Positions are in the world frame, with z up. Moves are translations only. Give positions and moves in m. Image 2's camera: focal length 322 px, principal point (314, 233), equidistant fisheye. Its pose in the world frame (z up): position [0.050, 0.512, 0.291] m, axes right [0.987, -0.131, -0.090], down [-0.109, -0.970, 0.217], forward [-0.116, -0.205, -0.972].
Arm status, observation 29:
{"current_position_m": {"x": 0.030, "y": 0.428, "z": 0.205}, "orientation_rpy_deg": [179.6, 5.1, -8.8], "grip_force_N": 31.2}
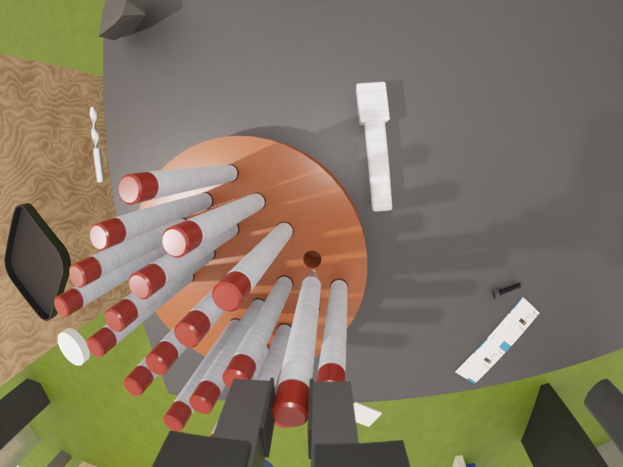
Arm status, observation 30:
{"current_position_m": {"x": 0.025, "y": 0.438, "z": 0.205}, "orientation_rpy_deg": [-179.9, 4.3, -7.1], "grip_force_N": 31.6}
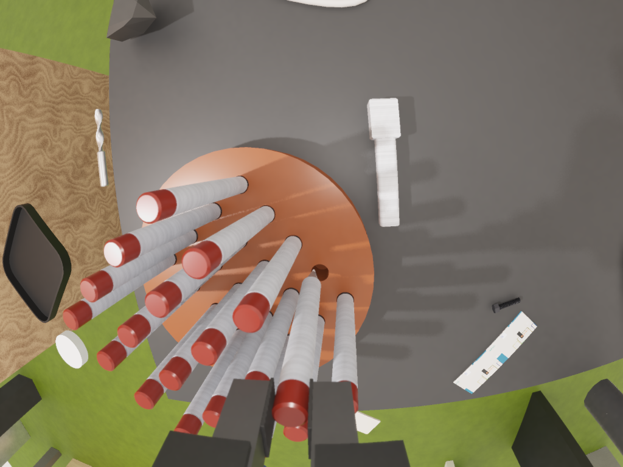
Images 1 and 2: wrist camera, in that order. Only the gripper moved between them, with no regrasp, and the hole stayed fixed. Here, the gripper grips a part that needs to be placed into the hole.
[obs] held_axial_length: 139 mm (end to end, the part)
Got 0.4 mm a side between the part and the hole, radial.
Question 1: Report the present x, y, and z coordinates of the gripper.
{"x": 0.025, "y": 0.438, "z": 0.205}
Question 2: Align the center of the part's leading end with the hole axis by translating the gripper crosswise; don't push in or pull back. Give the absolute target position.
{"x": 0.029, "y": 0.435, "z": 0.205}
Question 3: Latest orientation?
[-179.9, 4.3, -7.1]
